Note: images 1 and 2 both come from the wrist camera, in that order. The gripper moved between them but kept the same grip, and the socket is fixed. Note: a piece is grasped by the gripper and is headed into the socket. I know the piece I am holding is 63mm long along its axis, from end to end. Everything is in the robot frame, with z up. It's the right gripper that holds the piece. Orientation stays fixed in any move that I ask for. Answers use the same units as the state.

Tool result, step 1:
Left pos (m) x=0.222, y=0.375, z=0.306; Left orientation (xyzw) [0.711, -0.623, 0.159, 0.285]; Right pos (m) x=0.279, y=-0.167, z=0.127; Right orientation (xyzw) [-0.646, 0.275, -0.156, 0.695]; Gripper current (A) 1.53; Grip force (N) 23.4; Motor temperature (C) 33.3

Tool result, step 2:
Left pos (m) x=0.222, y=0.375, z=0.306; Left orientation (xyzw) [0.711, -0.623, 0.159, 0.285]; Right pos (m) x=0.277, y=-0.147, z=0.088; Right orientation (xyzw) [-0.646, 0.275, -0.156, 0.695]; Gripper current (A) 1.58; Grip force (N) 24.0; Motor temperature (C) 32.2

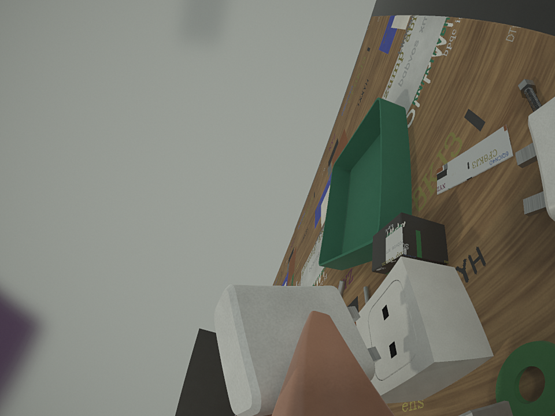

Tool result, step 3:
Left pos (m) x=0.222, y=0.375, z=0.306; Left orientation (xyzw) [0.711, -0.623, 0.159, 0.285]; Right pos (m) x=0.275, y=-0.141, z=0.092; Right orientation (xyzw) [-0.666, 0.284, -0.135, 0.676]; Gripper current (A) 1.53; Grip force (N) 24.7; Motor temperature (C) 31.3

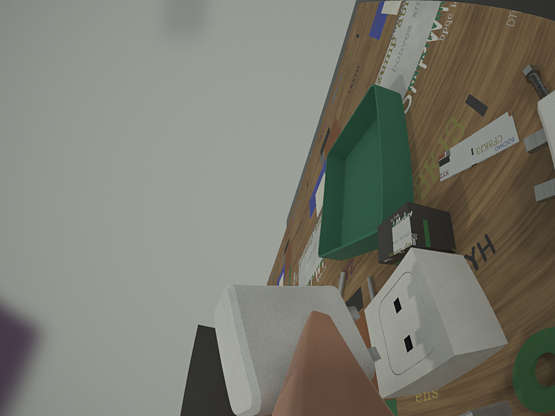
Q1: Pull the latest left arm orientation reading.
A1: [0.711, -0.623, 0.159, 0.285]
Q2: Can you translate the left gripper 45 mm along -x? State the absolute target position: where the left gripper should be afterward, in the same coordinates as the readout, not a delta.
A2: x=0.177, y=0.375, z=0.306
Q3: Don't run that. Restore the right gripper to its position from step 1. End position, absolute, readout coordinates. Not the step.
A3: x=0.279, y=-0.167, z=0.127
